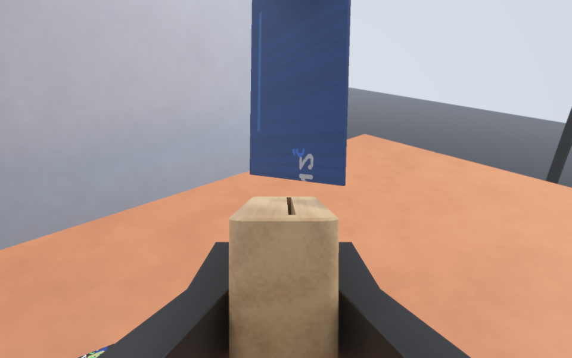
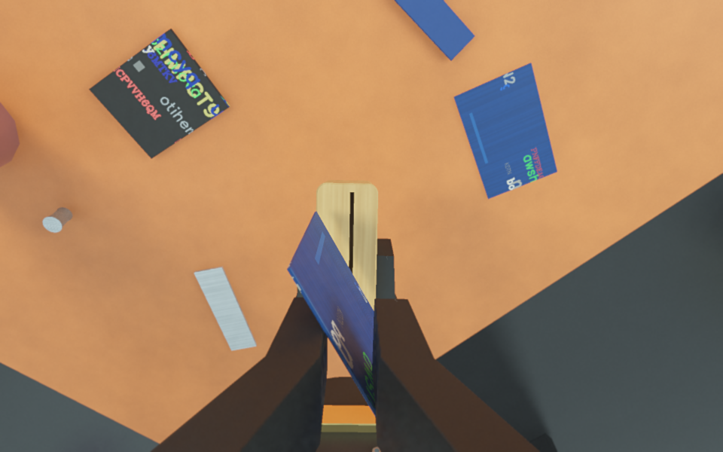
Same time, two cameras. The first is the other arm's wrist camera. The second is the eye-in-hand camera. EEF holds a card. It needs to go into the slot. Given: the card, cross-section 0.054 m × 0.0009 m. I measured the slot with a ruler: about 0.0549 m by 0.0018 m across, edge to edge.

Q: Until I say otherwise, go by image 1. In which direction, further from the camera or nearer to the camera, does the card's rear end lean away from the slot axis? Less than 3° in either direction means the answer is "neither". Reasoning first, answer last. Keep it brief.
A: Tip at (287, 179)
50 mm back along its center line: (290, 12)
If it were straight, that would be at (287, 14)
The difference has a component of 2.5 px nearer to the camera
At about 1.47 px/mm, that's 2.5 / 1.47 = 1.7 mm
Its rear end leans asin(1.7 / 50) = 2° that way, so its tip points further from the camera
Answer: neither
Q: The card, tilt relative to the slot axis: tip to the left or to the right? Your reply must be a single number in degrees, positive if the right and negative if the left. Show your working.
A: Tip at (287, 179)
50 mm back along its center line: (290, 12)
If it were straight, that would be at (287, 14)
The difference has a component of 3.2 px to the right
At about 3.31 px/mm, that's 3.2 / 3.31 = 1.0 mm
Its rear end leans asin(1.0 / 50) = 1° that way, so its tip points to the left
Answer: -1
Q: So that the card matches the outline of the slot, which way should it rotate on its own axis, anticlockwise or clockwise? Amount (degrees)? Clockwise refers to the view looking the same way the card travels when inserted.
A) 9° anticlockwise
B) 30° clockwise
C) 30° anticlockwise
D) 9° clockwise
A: B
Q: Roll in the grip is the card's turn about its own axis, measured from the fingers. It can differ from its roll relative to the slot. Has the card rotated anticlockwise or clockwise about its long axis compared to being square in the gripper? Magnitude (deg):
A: Anticlockwise, 30°
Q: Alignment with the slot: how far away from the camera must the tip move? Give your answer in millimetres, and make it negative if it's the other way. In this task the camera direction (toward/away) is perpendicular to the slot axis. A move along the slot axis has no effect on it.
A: +3.3
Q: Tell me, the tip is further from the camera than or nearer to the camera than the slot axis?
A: Nearer
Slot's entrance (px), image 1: (290, 203)
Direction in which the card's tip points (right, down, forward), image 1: [-0.02, 1.00, 0.06]
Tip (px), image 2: (348, 268)
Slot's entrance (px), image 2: (351, 257)
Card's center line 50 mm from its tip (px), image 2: (349, 313)
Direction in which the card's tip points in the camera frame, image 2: [-0.03, -0.17, 0.99]
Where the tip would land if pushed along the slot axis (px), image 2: (348, 264)
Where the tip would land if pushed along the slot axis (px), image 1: (287, 204)
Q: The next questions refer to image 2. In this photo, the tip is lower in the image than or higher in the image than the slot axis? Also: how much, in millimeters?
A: Lower, 3.3 mm
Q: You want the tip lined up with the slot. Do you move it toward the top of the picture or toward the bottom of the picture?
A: Up
